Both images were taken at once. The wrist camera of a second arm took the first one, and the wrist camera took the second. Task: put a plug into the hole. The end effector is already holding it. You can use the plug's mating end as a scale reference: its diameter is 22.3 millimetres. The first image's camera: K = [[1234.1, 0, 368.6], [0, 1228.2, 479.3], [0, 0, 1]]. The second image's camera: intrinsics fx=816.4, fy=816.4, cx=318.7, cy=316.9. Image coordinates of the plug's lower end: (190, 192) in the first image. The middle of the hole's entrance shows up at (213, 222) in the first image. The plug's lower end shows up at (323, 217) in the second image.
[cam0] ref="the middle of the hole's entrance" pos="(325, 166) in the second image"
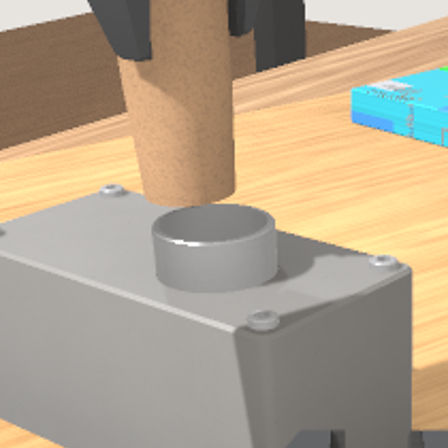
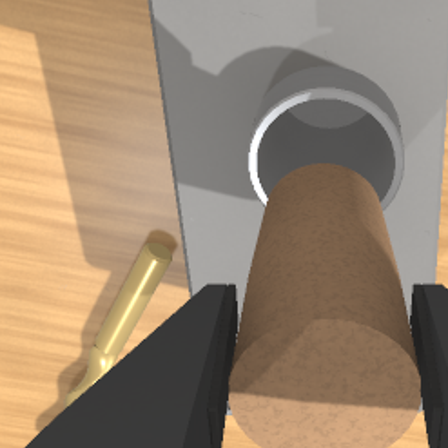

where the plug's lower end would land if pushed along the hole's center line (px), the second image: (323, 202)
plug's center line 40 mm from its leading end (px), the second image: (324, 370)

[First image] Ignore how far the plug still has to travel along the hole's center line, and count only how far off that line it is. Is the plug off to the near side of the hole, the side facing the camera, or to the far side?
far

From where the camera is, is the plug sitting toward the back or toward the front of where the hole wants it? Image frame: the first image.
back
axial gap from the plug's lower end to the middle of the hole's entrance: 5.2 mm
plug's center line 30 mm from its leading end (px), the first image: (173, 48)

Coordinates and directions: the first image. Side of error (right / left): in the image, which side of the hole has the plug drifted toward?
Left

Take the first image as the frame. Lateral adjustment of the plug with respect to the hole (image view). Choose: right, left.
Right

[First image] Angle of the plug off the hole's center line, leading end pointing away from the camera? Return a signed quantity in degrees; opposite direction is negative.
0
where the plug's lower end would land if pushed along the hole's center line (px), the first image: (192, 215)
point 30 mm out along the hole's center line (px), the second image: (322, 258)
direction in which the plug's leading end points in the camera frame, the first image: [0.04, 0.86, 0.51]

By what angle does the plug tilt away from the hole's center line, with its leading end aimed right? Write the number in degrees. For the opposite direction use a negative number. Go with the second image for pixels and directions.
-1
